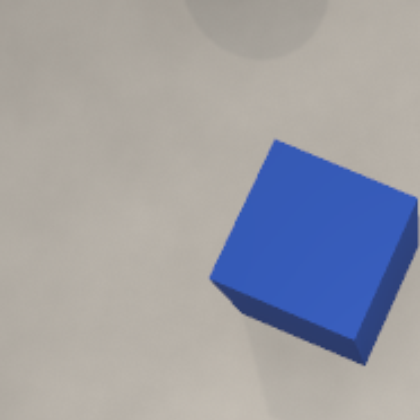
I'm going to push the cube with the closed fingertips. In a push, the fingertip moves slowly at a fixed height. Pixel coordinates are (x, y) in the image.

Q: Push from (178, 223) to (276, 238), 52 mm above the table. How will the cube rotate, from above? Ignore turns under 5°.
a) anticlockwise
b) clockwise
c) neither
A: c
